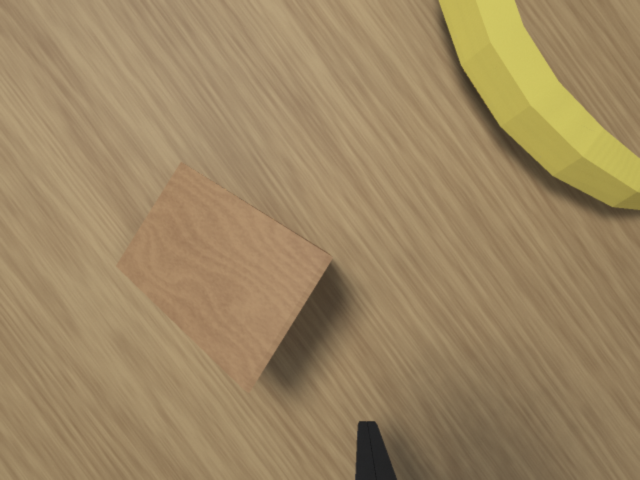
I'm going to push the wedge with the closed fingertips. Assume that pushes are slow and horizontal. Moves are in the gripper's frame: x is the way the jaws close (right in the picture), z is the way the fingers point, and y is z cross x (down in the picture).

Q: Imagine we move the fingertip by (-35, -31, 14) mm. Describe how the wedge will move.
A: It slides along with almost no turn.

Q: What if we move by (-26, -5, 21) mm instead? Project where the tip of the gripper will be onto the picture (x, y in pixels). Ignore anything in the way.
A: (291, 368)

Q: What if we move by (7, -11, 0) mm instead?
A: (391, 400)
